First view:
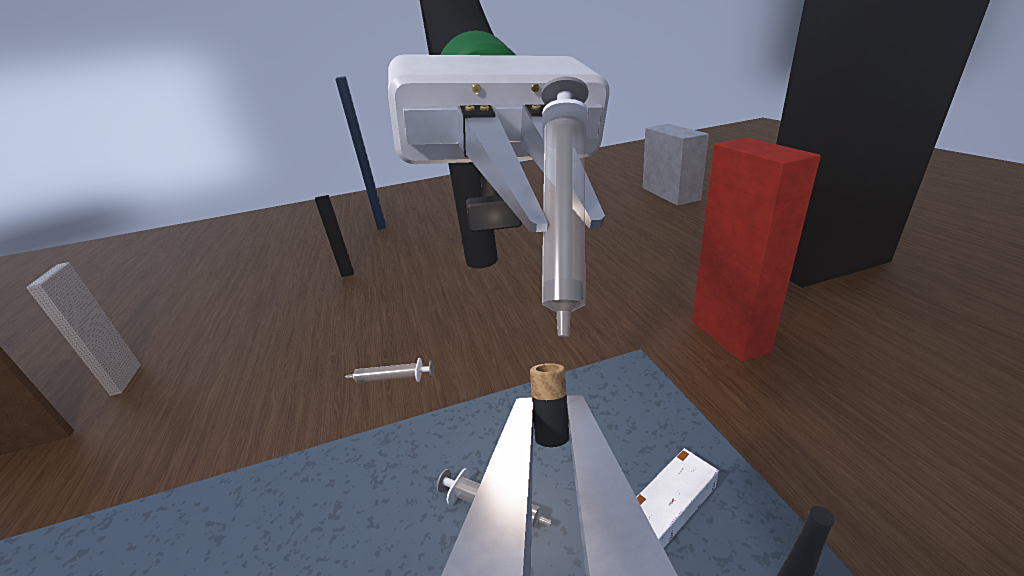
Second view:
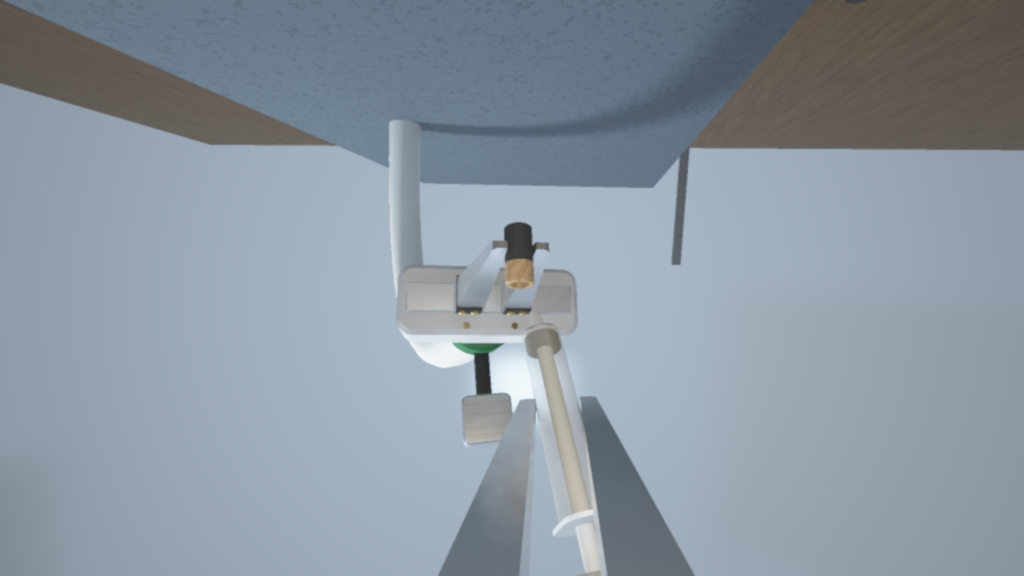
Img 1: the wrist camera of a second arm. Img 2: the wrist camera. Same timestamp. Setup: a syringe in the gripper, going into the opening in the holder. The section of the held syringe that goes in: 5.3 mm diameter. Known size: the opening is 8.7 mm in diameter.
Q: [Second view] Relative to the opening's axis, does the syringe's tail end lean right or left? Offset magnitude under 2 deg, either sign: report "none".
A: Right

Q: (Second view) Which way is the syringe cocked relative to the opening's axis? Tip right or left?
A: Left

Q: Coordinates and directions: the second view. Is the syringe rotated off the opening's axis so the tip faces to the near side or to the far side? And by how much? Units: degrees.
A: Far side, 19.2 deg

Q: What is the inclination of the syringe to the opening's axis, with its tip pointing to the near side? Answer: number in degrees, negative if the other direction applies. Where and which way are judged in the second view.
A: -19.2

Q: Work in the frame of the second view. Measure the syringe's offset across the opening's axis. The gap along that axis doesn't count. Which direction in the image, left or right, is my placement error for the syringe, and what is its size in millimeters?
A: Right, 6 mm

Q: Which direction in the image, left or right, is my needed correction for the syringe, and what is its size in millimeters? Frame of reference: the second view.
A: Left, 6 mm
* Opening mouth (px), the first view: (547, 368)
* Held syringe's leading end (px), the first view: (563, 335)
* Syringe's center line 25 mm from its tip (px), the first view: (563, 270)
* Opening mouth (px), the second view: (519, 284)
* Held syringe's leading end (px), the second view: (535, 311)
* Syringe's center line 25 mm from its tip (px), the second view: (546, 360)
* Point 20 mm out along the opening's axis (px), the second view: (521, 328)
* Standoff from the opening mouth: 12 mm
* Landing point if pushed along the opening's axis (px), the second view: (534, 285)
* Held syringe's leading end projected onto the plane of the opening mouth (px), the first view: (565, 367)
